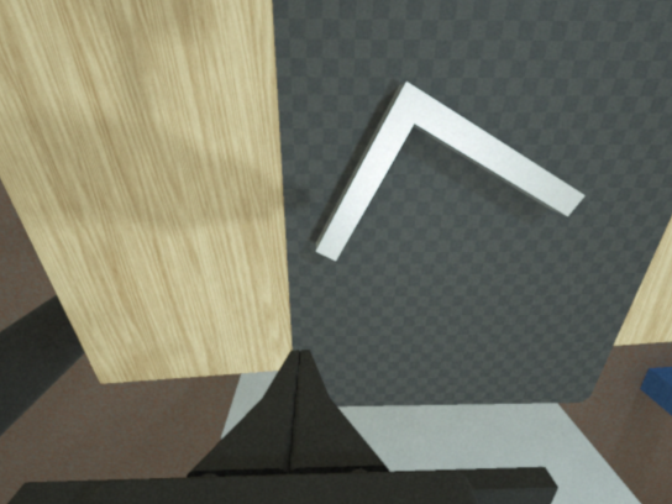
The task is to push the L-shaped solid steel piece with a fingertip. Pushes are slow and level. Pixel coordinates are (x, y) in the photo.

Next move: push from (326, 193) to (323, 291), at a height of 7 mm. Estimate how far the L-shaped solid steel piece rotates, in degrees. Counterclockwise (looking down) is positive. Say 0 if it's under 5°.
9
